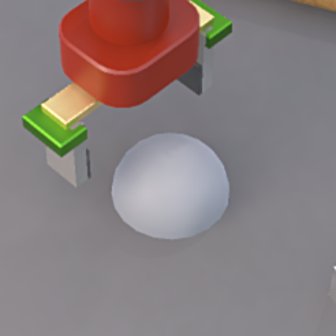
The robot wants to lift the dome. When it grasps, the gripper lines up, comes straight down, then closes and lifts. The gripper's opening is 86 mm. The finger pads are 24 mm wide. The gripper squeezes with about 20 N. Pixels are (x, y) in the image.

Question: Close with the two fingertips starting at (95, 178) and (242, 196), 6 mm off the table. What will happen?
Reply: It's held firmly, and lifts cleanly.
